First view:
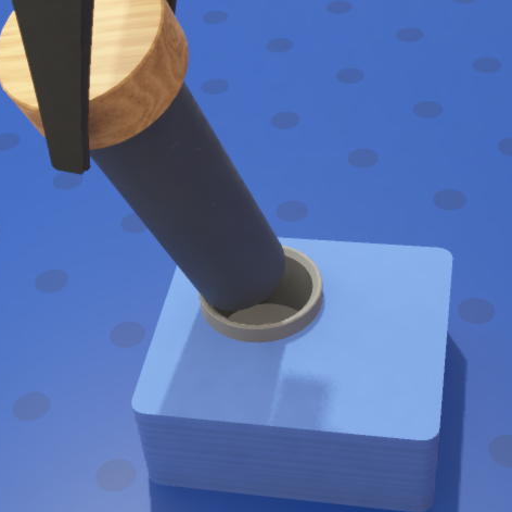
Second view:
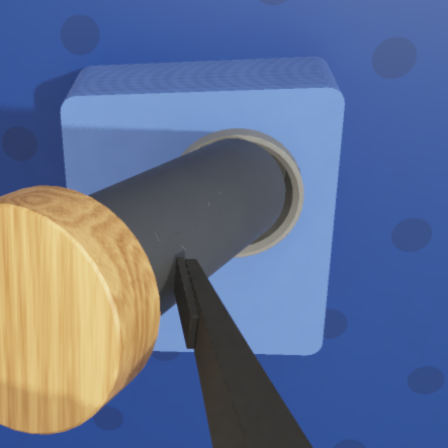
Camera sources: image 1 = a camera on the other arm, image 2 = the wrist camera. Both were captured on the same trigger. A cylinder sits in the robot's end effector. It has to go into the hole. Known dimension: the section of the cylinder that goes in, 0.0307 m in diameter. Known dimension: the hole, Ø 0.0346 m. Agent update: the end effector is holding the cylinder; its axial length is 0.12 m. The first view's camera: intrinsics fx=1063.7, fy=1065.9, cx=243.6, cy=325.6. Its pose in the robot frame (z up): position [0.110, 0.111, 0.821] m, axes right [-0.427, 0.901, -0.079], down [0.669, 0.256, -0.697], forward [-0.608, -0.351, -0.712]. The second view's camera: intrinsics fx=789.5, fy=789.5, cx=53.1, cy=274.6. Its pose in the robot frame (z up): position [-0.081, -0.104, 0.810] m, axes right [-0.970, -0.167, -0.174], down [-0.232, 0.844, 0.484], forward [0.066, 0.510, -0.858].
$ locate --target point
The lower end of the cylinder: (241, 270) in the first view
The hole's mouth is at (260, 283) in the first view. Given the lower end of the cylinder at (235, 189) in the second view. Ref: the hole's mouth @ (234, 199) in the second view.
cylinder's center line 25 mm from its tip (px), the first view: (216, 233)
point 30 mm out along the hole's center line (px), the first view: (253, 212)
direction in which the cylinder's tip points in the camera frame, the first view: [0.31, 0.41, 0.86]
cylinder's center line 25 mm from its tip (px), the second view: (205, 207)
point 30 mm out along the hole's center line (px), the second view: (237, 243)
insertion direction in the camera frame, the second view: [0.17, -0.48, 0.86]
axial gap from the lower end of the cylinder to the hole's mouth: 5.3 mm
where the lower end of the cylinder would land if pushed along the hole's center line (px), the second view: (235, 182)
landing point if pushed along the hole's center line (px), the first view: (243, 282)

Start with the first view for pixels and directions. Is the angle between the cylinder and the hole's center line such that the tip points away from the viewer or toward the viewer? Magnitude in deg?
17.5° away

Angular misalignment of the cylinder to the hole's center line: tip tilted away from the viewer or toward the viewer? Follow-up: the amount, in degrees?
17.5° away

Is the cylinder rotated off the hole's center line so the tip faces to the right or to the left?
right

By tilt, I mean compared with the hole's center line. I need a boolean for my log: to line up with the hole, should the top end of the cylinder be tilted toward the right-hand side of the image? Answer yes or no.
yes

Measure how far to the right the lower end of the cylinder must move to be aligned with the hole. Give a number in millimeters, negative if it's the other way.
5.4

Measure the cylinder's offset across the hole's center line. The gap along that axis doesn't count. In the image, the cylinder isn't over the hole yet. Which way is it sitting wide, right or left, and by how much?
Left, 5.4 mm

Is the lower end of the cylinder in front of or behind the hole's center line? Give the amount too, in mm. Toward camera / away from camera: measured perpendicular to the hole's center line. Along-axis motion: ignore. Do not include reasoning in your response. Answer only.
1.4 mm behind

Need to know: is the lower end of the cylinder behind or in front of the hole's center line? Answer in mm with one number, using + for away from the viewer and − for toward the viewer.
1.4

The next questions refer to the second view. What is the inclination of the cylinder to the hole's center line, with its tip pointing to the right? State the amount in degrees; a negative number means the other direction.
19.3

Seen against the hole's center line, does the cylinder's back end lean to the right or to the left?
left

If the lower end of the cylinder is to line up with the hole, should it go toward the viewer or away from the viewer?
away
